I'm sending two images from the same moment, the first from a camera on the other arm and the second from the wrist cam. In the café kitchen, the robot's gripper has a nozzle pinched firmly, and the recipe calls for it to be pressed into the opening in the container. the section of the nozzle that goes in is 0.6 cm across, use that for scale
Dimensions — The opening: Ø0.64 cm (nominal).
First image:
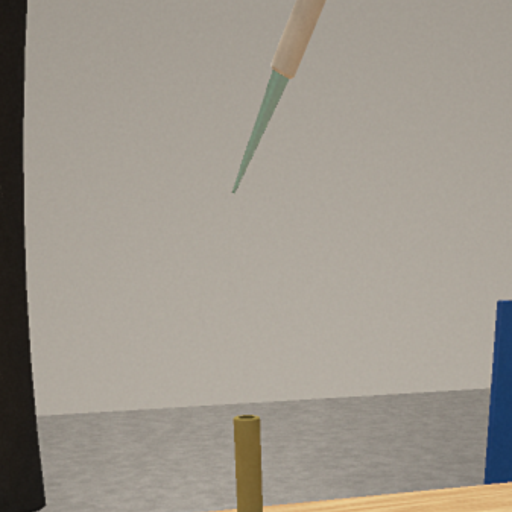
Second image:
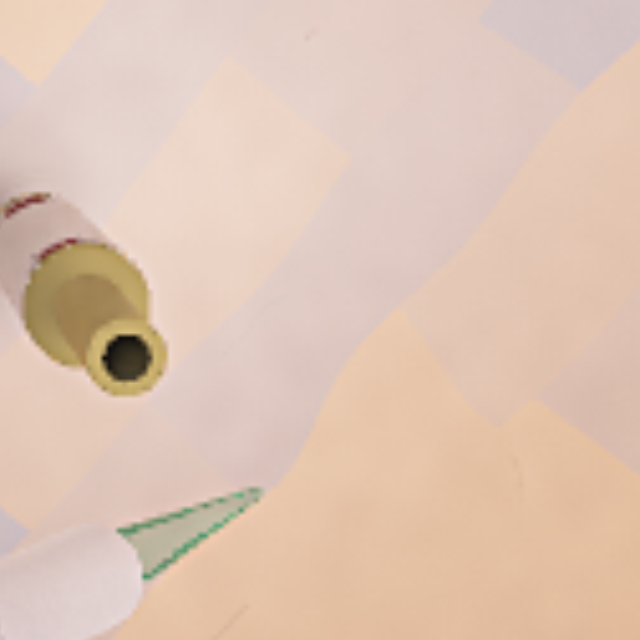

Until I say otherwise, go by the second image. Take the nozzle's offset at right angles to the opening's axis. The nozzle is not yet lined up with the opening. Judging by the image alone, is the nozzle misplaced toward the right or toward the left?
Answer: Toward the right
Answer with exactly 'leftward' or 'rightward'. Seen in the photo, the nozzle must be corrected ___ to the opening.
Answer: leftward
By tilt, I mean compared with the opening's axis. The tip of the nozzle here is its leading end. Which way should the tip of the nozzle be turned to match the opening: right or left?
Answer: Left
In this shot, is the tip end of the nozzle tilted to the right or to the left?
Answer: It's tilted to the right.
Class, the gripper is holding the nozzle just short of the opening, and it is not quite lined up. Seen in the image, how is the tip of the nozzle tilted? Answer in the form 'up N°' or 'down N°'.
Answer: down 2°
